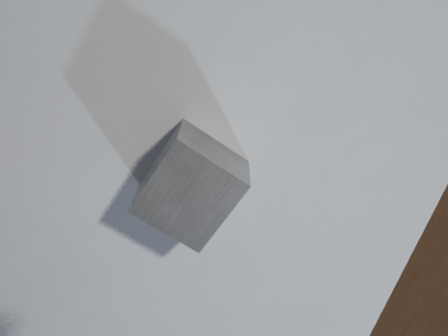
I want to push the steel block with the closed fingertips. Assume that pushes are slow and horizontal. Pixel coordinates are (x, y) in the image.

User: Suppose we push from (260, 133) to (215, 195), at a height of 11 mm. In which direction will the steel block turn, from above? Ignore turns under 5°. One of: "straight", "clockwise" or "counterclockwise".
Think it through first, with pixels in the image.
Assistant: In the image, it goes mostly down.
The center of mass is at (191, 185). Projected to the push's height, it's at (192, 180).
The push's line passes right of the center of mass.
Pushing down, right of the center of mass, turns it clockwise.
Answer: clockwise
